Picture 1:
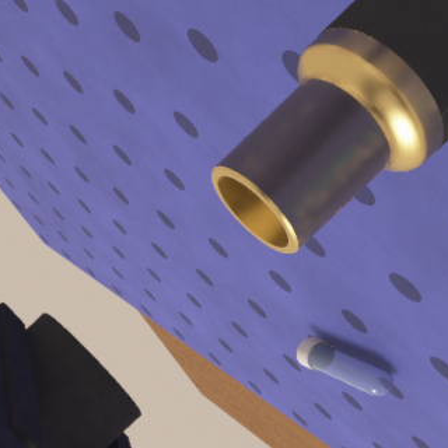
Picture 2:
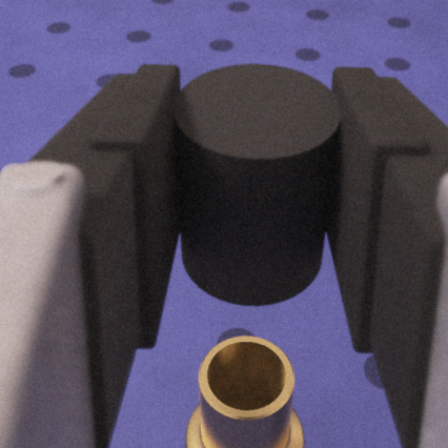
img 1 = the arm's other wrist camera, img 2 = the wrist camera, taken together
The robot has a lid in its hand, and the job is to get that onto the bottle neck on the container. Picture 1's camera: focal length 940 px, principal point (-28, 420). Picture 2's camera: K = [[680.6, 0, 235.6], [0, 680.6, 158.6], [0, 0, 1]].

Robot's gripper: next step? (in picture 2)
It's lined up and straight, so slide it straight on.
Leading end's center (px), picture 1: (93, 363)
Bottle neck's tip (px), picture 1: (252, 212)
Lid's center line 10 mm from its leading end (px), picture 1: (46, 406)
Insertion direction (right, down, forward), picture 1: [0.72, -0.69, -0.06]
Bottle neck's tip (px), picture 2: (246, 374)
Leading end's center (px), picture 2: (251, 251)
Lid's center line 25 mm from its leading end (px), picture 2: (256, 122)
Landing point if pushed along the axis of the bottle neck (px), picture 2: (248, 376)
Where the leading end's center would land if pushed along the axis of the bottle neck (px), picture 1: (252, 211)
